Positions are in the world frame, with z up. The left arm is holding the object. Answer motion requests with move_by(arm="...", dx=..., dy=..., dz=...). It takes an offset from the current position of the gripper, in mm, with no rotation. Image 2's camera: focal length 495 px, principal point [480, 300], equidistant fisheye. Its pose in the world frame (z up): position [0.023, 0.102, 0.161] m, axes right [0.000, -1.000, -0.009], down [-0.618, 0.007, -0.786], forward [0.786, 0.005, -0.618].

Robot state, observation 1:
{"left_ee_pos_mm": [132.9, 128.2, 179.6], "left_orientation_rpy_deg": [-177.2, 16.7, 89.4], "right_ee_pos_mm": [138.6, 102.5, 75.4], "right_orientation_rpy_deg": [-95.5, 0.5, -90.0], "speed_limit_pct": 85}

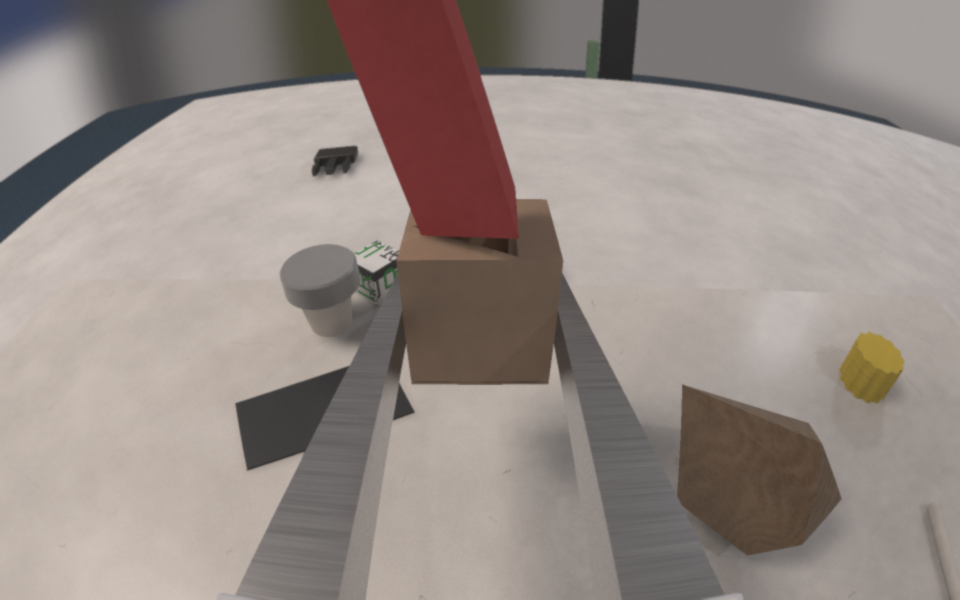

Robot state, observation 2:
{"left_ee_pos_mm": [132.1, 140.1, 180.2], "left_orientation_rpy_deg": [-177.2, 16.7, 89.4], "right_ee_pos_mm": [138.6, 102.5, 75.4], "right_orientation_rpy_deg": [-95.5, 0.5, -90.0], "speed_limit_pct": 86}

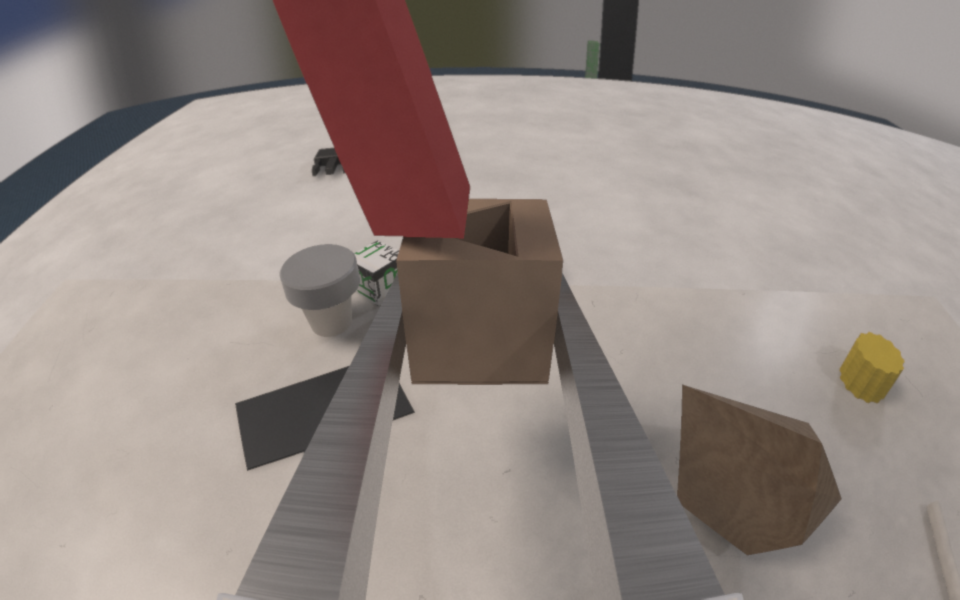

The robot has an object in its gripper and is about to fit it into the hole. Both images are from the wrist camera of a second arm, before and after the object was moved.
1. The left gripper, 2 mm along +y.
move_by(arm="left", dx=0.0, dy=2.0, dz=0.0)
